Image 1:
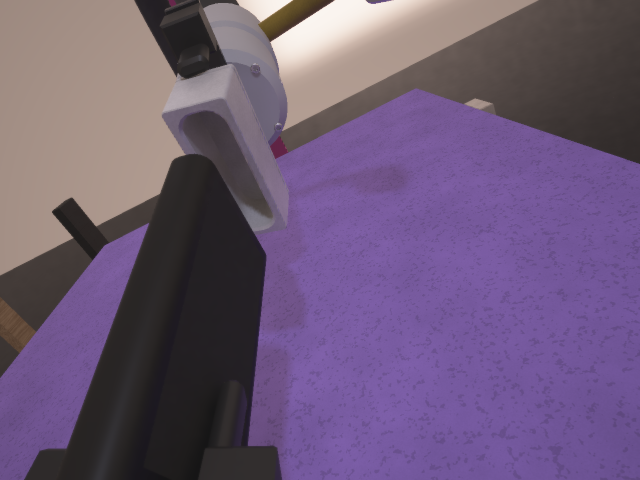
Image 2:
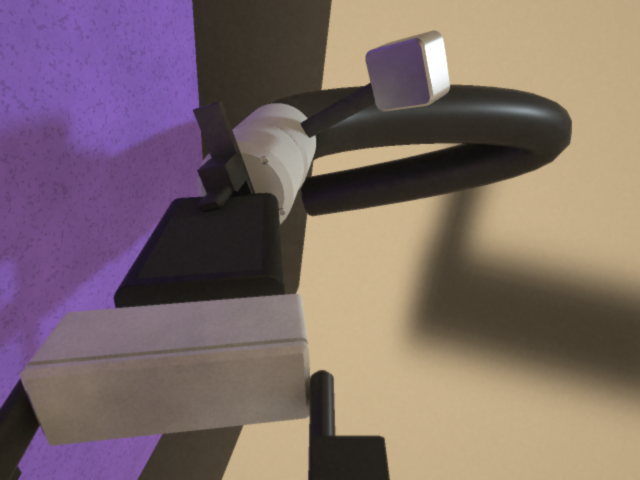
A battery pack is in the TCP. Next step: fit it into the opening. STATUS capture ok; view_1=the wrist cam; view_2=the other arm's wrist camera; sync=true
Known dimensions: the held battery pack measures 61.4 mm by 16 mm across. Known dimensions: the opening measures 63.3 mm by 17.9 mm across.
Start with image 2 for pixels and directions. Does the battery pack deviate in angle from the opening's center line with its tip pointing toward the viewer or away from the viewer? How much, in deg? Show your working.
Tip at [201, 299]
50 mm back along its center line: [216, 242]
If it were straight, that would be at [216, 242]
The difference has a component of 0.1 px away from the viewer
At about 1.91 px/mm, that's 0.1 / 1.91 = 0.1 mm
Its rear end leans asin(0.1 / 50) = 0° that way
Answer: 0°

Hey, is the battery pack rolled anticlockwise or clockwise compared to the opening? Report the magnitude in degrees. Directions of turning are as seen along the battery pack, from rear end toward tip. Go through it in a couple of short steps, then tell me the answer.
Across its tip, its midline runs from [116, 306] to [283, 292]
Matched to the opening, that would run from [116, 306] to [283, 292]
So it's rolled about 0°
Answer: 0°

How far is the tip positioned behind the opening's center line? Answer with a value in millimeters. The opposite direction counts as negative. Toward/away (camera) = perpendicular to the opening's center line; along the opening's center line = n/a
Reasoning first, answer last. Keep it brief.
Image 2: tip at [201, 299], opening at [191, 336]
Image 1: tip at [224, 216], opening at [231, 179]
Let g be the gap along the axis, d the offset away from image 2's camera, and s the offset to the right in image 2
s ≈ -0.2 mm
In image 2 it looks 13.4 mm out along the axis: 0.61 g - 0.79 d = 13.4
In image 1 it looks 14.8 mm out along the axis: 0.66 g + 0.6 d - 0.45 s = 14.8
Solving: g = 22.2 mm, d = 0.1 mm
Answer: 0.1

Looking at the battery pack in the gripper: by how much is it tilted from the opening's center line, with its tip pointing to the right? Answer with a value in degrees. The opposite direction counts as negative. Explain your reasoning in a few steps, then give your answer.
Tip at [201, 299]
50 mm back along its center line: [216, 242]
If it were straight, that would be at [216, 242]
The difference has a component of 0.2 px to the left
At about 2.16 px/mm, that's 0.2 / 2.16 = 0.1 mm
Its rear end leans asin(0.1 / 50) = 0° that way
Answer: 0

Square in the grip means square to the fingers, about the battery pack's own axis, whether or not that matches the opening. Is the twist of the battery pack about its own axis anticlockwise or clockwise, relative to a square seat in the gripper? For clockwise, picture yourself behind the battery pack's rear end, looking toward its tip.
anticlockwise
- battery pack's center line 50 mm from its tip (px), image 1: [200, 332]
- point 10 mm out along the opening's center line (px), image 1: [228, 195]
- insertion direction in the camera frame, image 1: [-0.01, -0.74, 0.67]
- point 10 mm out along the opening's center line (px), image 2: [196, 318]
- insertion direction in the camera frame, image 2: [0.11, 0.41, -0.90]
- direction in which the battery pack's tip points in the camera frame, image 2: [0.11, 0.41, -0.90]
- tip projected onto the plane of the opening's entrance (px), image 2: [191, 337]
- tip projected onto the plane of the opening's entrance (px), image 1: [231, 179]

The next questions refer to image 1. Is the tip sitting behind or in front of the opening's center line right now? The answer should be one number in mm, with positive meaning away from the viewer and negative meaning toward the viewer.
0.3
